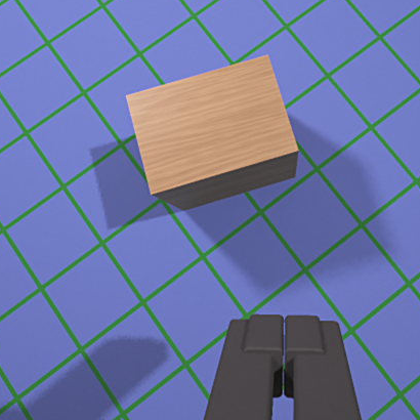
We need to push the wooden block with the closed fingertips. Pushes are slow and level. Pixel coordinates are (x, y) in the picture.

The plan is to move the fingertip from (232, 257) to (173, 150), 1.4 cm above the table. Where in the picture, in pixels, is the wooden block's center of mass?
(221, 141)

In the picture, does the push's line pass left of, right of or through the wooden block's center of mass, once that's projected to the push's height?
Left of it

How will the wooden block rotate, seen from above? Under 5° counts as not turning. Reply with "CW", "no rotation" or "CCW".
CW
